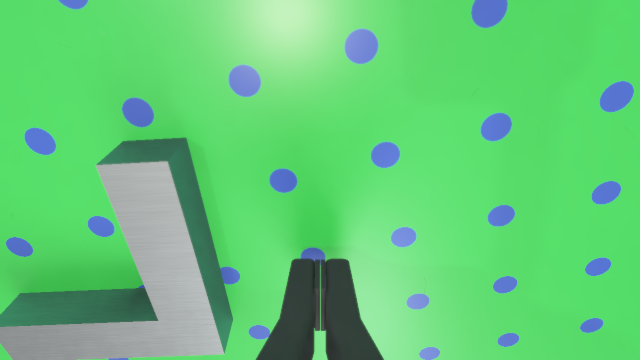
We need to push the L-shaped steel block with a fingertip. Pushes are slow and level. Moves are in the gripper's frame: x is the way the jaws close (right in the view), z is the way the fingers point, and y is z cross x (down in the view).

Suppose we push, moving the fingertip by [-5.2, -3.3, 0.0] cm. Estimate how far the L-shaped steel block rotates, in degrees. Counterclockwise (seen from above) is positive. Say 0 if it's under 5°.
22

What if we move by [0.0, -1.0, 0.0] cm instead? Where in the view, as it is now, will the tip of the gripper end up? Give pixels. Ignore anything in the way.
[320, 259]
